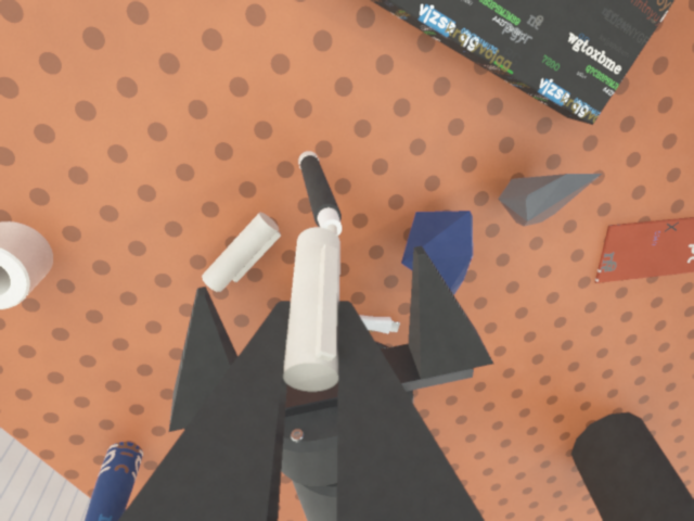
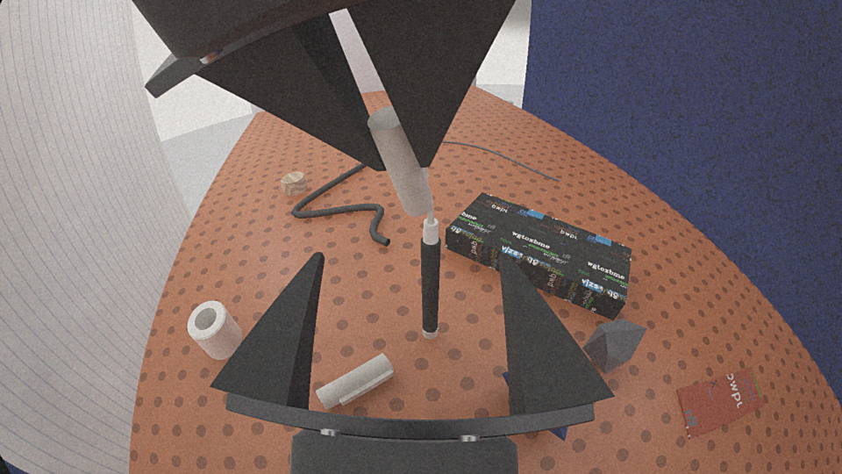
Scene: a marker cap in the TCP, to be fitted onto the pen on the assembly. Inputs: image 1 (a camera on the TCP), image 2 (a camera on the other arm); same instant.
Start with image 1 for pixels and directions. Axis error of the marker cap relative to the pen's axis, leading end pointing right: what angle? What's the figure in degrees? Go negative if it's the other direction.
+12.9

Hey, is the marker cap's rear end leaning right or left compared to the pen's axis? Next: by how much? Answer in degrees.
Left, 12.9 degrees

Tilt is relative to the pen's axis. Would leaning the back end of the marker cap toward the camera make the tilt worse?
No

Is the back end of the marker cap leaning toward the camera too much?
No
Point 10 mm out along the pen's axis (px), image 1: (339, 251)
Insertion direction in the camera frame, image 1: [-0.15, -0.44, 0.89]
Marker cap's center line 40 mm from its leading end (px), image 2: (389, 123)
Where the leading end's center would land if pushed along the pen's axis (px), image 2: (418, 208)
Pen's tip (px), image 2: (430, 209)
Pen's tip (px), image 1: (334, 237)
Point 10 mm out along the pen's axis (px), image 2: (431, 187)
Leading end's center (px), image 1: (318, 242)
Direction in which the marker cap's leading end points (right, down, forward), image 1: [0.00, -0.72, 0.69]

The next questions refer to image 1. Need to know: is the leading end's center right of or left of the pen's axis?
Left

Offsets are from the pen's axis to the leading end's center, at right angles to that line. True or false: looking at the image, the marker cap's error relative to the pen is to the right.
False
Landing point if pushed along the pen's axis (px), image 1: (317, 239)
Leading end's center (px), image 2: (418, 204)
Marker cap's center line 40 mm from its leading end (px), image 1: (311, 368)

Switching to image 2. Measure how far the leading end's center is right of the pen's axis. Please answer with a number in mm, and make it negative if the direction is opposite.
-4.8

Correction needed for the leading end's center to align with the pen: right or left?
Right
